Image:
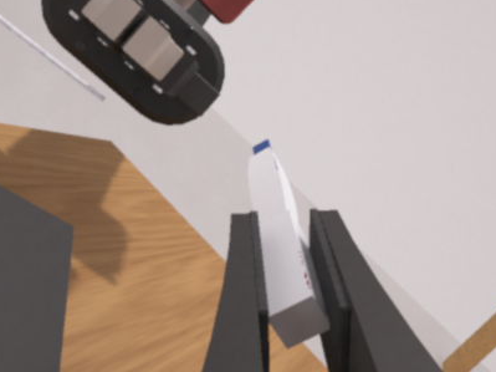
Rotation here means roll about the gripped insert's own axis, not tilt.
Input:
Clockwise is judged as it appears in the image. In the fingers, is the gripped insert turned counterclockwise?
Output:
Yes

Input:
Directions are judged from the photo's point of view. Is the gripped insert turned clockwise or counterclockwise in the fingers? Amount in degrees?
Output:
Counterclockwise, 28 deg
